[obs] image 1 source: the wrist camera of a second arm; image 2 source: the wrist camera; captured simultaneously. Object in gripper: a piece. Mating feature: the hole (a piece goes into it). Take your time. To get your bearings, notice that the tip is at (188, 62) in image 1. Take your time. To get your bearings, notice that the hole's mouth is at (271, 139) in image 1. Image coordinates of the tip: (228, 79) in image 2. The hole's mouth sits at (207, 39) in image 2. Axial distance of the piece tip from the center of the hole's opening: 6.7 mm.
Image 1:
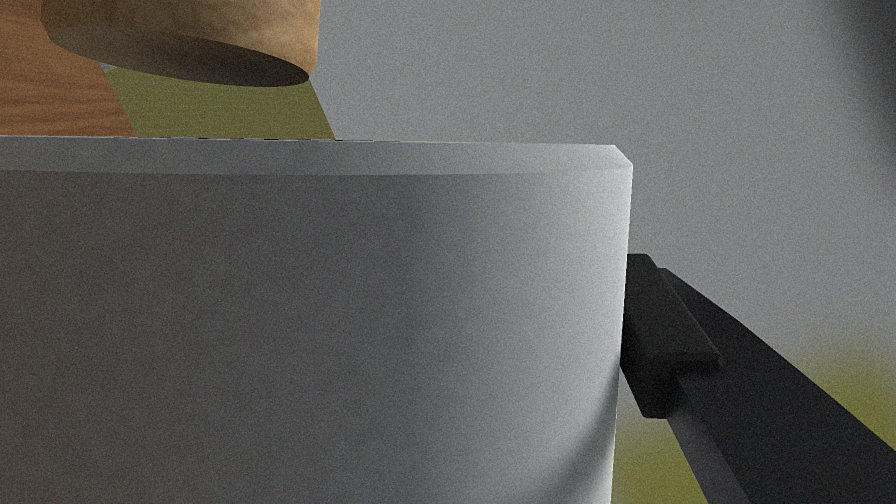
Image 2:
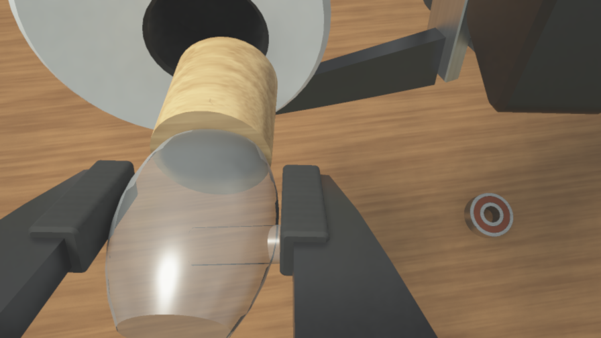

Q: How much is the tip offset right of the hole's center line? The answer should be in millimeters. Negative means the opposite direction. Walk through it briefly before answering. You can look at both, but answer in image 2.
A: Tip at (228, 79), hole at (207, 39)
Gap along the axis ≈ 6.7 mm
Pushed straight in, it lands at (228, 60)
Its miss has a component of 22.0 px right
Scale that way ≈ 4.52 px/mm
Offset = 22.0 / 4.52 = 4.9 mm
So: 4.9

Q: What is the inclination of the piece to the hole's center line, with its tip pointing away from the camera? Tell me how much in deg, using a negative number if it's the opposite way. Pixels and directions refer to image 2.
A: 2

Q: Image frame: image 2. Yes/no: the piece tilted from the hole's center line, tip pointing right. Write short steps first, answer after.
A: Tip at (228, 79)
50 mm back along its center line: (183, 290)
If it were straight, that would be at (225, 297)
The difference has a component of 42.2 px left
At about 7.07 px/mm, that's 42.2 / 7.07 = 6.0 mm
Its rear end leans asin(6.0 / 50) = 7° that way, so its tip points right
So: yes

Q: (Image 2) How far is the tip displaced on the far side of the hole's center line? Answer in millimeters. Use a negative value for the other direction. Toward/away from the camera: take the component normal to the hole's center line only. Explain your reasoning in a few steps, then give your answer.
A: Image 2: tip at (228, 79), hole at (207, 39)
Image 1: tip at (188, 62), hole at (271, 139)
Let g be the gap along the axis, d the offset away from image 2's camera, and s the offset to the right in image 2
s ≈ 4.9 mm
In image 2 it looks 7.8 mm out along the axis: 0.57 g + 0.82 d - 0.04 s = 7.8
In image 1 it looks 6.6 mm out along the axis: 1.0 g = 6.6
Solving: g = 6.6 mm, d = 5.2 mm
So: 5.2
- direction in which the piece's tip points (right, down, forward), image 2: [0.01, -0.74, 0.67]
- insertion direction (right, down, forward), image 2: [-0.10, -0.78, 0.62]
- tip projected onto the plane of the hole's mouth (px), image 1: (192, 138)

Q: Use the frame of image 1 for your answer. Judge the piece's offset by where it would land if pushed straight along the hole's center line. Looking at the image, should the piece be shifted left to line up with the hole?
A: No
